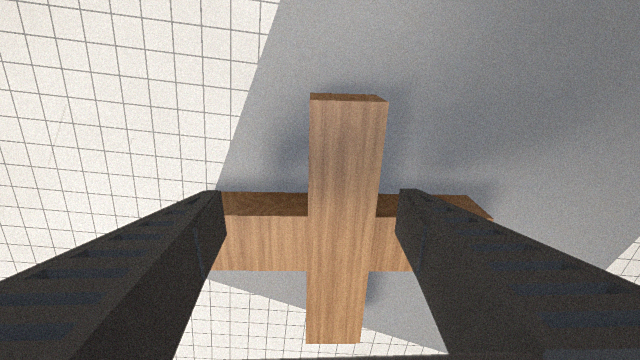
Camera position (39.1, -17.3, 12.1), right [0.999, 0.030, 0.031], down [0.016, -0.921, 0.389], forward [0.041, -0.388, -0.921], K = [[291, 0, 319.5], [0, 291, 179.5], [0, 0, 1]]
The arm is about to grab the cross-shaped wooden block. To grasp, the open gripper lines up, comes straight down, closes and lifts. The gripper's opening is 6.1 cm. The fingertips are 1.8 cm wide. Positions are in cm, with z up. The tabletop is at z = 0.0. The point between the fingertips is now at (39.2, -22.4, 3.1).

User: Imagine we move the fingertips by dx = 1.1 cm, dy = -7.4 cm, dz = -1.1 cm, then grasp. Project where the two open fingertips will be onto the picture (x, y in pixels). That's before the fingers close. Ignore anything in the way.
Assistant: (267, 336) and (392, 333)

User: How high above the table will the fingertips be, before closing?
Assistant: 2.0 cm

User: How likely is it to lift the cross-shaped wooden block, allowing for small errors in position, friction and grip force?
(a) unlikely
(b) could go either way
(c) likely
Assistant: b
